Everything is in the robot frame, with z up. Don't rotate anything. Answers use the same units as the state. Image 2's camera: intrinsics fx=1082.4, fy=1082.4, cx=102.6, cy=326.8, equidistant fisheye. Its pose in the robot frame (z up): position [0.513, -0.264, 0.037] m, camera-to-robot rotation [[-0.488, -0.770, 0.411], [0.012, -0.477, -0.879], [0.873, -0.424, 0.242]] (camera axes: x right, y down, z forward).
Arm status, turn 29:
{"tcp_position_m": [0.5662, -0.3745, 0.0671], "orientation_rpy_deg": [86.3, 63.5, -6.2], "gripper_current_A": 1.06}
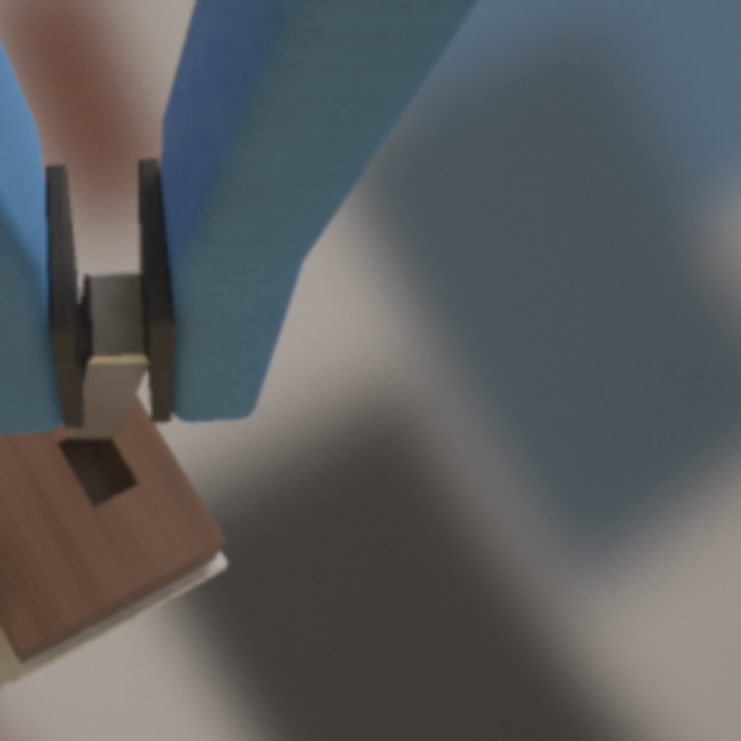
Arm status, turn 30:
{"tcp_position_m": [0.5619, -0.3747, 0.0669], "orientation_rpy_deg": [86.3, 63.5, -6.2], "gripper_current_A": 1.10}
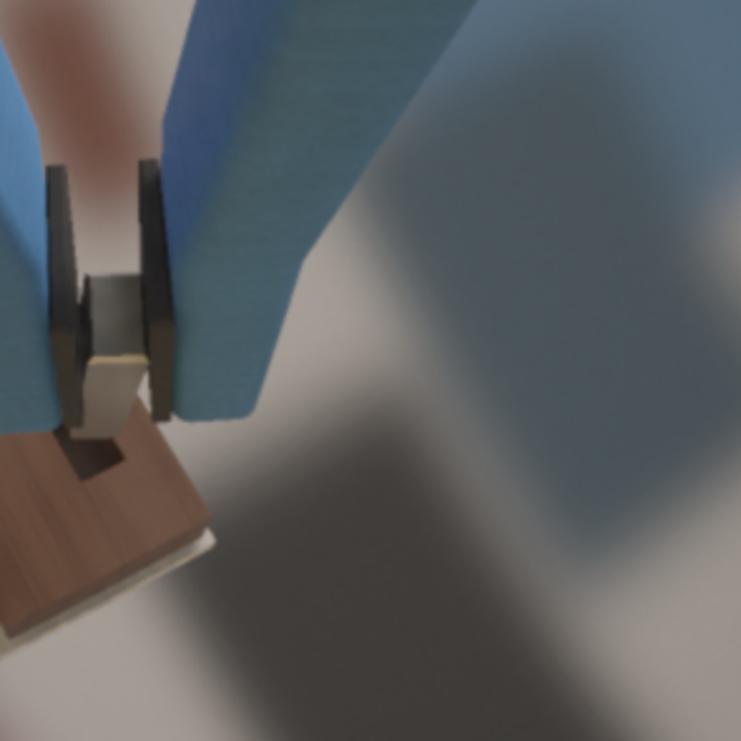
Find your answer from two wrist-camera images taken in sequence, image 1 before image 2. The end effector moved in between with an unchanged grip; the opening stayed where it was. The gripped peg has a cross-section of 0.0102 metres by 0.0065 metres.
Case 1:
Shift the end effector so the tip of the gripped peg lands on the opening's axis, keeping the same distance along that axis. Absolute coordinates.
[0.5625, -0.3747, 0.0662]
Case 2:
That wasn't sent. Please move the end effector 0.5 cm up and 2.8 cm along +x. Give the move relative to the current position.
[0.0280, 0.0000, 0.0050]
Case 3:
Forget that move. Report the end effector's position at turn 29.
[0.5662, -0.3745, 0.0671]
